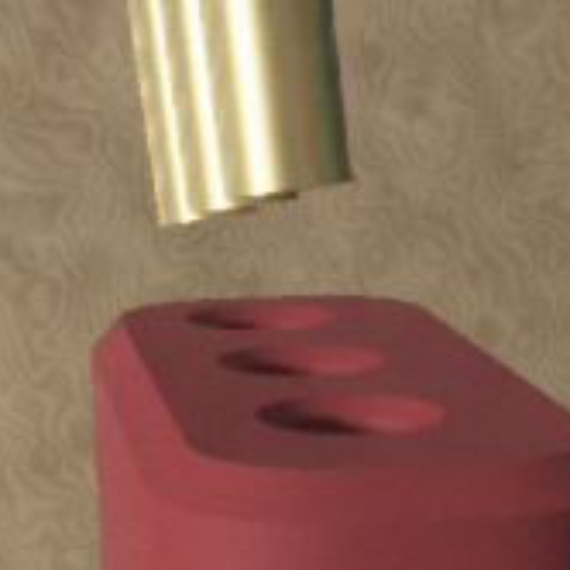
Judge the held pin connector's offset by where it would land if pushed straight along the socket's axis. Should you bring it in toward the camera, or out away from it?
Out away from it
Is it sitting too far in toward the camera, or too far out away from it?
Too far in toward the camera
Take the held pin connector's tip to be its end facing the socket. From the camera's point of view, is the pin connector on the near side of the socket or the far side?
The near side.
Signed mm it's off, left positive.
2 mm
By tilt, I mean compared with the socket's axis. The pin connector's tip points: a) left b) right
b
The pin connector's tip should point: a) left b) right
a
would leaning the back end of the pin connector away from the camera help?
no
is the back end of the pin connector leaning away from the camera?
yes
